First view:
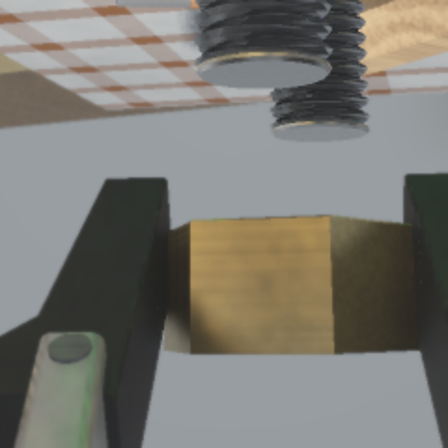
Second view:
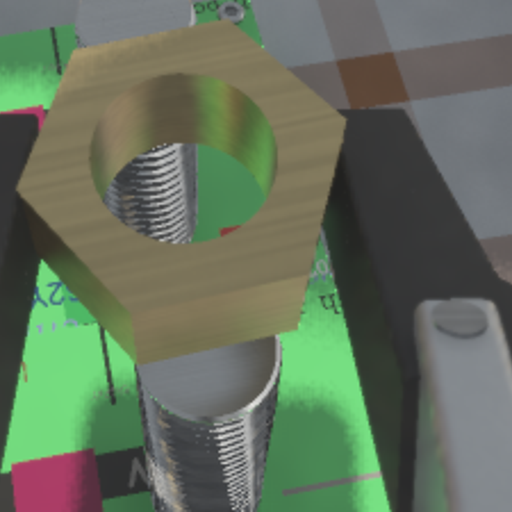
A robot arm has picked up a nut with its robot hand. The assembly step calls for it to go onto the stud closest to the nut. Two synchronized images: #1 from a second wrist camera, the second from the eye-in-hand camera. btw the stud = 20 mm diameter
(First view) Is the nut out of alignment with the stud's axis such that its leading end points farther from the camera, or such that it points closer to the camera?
farther

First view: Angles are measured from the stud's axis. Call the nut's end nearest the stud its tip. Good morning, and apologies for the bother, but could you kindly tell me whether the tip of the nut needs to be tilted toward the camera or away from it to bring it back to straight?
Toward

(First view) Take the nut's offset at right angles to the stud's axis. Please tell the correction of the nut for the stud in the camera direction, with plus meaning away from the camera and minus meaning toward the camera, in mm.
-8 mm

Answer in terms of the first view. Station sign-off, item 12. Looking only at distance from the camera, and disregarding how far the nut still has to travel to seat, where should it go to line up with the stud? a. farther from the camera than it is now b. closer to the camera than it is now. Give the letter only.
b

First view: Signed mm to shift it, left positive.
3 mm

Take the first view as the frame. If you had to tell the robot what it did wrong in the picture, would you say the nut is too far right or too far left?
I'd say it's too far right.
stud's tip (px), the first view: x=263, y=75
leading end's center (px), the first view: x=285, y=228
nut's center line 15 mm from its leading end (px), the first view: x=287, y=335
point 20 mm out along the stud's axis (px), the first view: x=266, y=217
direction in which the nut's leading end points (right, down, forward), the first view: [-0.01, -0.96, 0.27]
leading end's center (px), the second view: x=184, y=218
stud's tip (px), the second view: x=207, y=345
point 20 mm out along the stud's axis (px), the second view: x=207, y=285
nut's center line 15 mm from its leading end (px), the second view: x=183, y=162
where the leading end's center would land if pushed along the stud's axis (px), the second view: x=186, y=287
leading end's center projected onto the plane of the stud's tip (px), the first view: x=282, y=87

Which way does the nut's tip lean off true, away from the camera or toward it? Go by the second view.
Away

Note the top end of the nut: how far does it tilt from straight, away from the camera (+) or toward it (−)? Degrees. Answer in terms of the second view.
-2°

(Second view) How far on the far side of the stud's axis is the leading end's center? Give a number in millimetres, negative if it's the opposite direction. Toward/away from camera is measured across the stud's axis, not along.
+8

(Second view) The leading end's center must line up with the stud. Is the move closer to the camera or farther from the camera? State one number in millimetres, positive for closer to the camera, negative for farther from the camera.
+8
